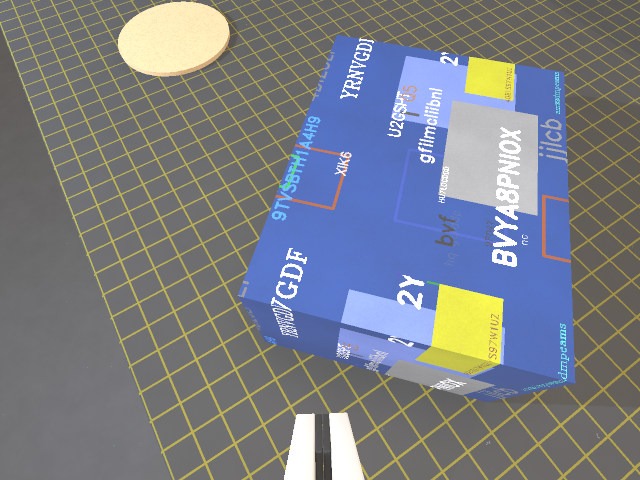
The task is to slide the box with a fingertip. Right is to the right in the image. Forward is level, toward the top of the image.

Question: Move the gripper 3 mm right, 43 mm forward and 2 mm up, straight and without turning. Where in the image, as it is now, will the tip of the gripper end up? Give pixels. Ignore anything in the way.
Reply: (329, 308)

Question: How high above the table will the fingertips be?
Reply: 81 mm

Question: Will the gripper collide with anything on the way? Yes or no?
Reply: Yes
